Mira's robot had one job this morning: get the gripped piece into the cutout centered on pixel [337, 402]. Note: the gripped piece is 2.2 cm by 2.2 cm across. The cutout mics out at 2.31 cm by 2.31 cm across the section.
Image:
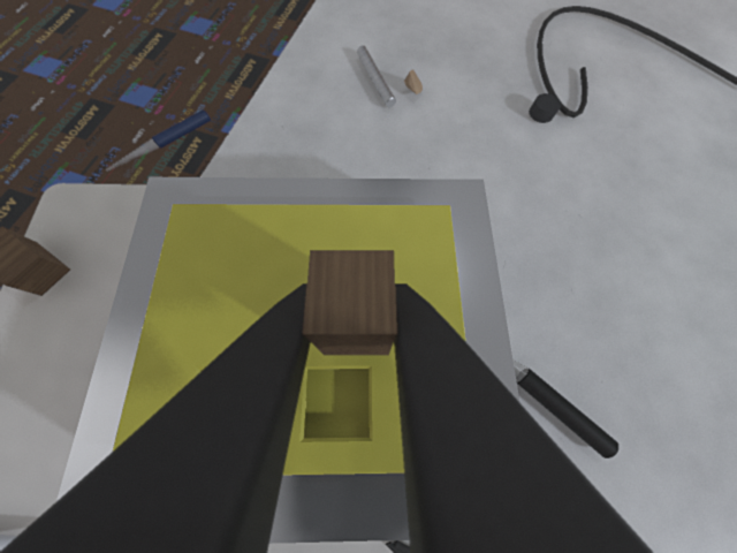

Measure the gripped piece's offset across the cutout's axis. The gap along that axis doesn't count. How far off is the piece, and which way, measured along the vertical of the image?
26.1 mm toward the top
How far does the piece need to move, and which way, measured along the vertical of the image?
26.1 mm toward the bottom
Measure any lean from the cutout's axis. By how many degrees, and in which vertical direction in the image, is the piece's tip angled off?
3° down
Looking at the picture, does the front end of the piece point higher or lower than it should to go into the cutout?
lower
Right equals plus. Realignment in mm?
-6.9 mm
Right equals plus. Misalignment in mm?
6.9 mm
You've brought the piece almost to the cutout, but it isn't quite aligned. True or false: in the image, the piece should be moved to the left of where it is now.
True
